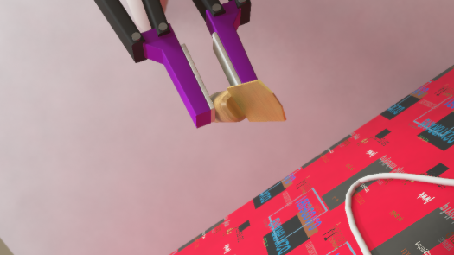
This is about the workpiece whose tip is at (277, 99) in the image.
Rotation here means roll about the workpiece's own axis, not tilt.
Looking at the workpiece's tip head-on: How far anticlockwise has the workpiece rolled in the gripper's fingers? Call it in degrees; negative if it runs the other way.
15
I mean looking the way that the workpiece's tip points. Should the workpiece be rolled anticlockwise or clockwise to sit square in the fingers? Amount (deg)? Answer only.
anticlockwise, 15 degrees
